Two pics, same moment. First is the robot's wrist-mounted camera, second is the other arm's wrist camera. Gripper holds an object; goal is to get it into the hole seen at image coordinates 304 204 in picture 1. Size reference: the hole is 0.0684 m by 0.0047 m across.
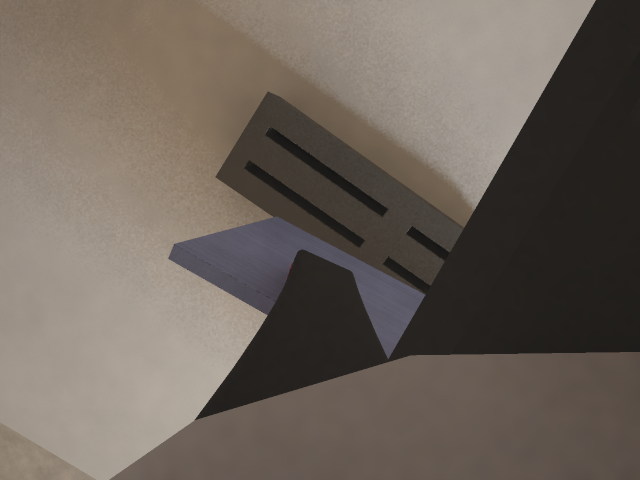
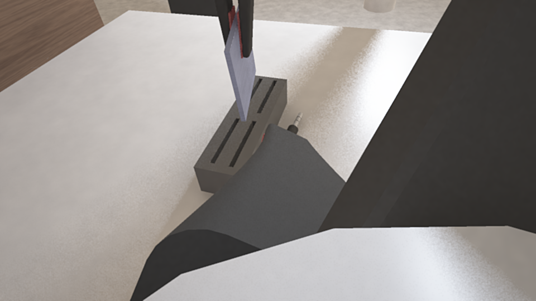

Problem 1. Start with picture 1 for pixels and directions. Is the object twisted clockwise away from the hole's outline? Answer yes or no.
No

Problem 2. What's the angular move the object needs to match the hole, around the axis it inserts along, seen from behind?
10 degrees clockwise

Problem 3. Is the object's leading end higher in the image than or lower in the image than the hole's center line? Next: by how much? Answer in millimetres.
15 mm lower

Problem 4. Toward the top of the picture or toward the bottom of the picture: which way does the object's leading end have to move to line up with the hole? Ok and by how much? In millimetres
15 mm up

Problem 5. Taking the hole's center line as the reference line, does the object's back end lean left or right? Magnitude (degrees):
9° left

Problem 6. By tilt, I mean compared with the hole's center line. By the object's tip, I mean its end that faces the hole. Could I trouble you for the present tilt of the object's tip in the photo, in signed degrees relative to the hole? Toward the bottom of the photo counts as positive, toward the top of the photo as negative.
+6°
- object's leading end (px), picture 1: (347, 259)
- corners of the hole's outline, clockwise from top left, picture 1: (248, 160), (364, 240), (359, 247), (243, 168)
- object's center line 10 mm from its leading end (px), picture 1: (342, 263)
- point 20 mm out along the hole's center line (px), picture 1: (299, 212)
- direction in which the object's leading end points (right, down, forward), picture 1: [0.23, -0.14, 0.96]
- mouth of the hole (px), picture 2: (243, 142)
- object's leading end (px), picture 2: (249, 94)
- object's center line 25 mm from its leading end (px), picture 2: (245, 74)
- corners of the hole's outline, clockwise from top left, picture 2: (252, 120), (256, 121), (233, 167), (228, 166)
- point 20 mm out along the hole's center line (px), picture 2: (241, 126)
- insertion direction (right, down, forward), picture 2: [0.04, 0.71, 0.70]
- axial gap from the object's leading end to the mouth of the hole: 40 mm
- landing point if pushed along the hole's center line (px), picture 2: (252, 125)
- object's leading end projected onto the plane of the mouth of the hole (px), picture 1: (348, 236)
